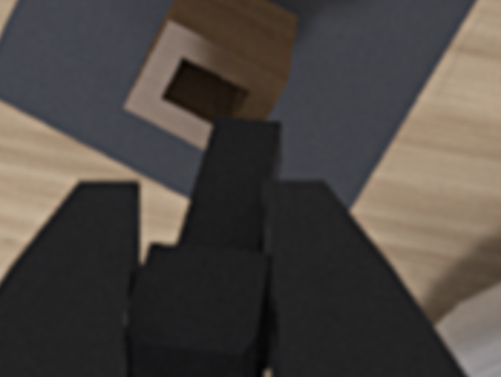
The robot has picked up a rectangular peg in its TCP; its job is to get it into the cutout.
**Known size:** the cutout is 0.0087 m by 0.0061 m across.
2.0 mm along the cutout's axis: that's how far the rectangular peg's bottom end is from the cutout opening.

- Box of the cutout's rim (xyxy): [160, 56, 250, 133]
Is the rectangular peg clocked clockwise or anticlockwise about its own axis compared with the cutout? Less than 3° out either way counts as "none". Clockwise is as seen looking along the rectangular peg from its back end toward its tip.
Anticlockwise
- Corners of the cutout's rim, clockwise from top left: [182, 56], [250, 91], [226, 133], [160, 98]
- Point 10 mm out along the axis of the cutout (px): [191, 139]
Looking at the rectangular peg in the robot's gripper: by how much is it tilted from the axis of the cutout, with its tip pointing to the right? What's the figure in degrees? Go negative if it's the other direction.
1
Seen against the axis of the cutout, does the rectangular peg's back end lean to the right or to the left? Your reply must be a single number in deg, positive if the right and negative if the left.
-1
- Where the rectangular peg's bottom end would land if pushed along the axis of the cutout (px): [250, 130]
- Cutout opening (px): [204, 94]
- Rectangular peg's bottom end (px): [248, 139]
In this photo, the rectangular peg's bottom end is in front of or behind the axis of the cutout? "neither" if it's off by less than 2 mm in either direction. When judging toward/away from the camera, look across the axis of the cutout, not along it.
Behind
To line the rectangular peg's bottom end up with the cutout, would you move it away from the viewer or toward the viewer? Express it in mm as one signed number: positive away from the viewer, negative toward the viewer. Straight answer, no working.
-2.9
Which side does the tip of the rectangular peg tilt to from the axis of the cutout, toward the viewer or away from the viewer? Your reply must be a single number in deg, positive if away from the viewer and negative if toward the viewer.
0
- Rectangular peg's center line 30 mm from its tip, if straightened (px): [212, 314]
